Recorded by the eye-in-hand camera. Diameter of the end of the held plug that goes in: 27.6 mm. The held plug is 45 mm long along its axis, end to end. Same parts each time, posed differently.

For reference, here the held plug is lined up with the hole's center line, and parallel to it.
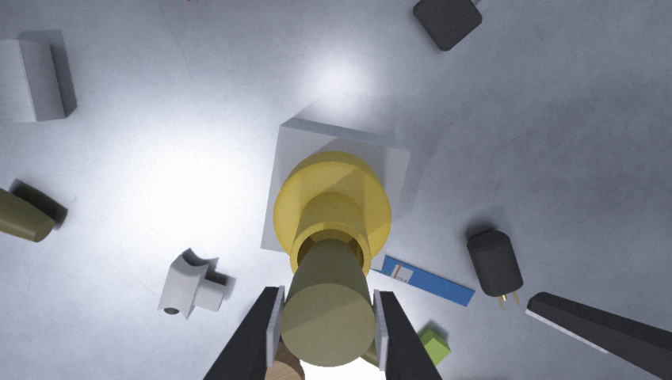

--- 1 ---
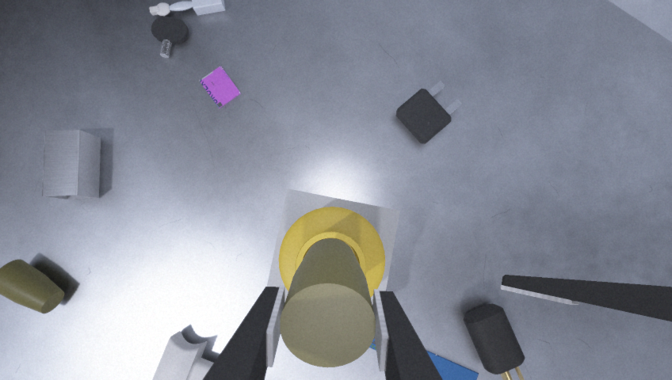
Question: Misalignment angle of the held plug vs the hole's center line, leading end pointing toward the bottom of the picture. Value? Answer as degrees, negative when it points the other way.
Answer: -21

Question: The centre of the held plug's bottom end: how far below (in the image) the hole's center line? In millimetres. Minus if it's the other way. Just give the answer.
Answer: -5

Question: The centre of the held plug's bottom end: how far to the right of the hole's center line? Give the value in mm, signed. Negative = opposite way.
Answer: 0

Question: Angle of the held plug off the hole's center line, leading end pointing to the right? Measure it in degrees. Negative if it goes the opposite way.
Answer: 0

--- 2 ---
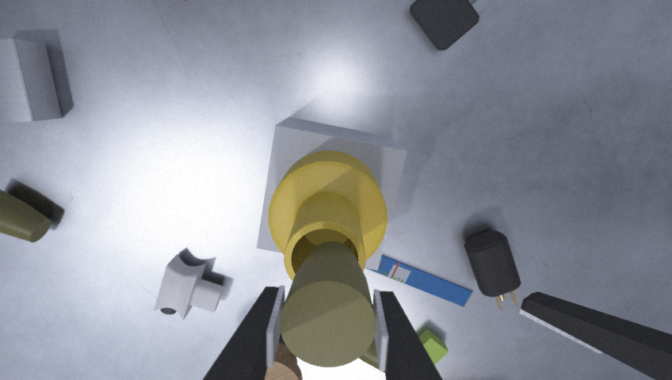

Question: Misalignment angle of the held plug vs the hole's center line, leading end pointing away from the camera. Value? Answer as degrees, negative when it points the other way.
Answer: 2

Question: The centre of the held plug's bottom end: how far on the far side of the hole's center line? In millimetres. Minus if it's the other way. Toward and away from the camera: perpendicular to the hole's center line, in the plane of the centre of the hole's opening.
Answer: 2

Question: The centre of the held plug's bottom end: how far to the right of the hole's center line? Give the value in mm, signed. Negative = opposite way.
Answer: 3

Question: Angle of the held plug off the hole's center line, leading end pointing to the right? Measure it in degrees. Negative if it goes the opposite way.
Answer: 1
